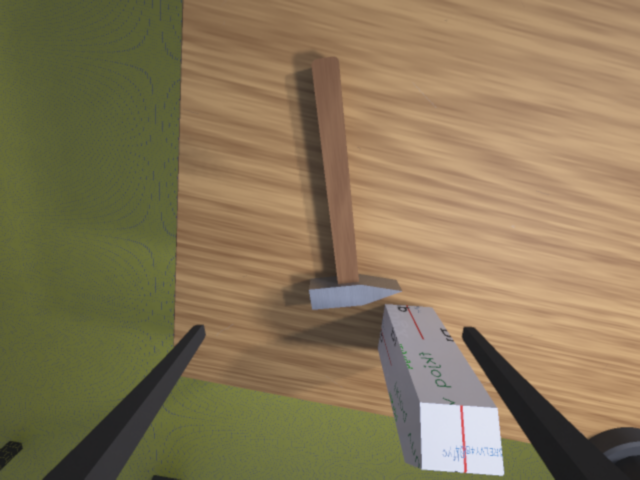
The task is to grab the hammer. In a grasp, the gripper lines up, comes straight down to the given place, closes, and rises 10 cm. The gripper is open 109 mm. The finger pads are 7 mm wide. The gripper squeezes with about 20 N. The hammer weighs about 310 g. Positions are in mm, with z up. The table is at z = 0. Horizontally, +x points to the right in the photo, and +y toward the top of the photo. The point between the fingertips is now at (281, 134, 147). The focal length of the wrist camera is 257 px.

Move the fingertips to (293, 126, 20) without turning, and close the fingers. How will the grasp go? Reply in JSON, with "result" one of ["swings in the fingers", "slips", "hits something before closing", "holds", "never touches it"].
{"result": "never touches it"}

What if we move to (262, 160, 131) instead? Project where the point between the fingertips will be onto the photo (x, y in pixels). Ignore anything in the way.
(289, 258)

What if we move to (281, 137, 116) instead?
(330, 287)
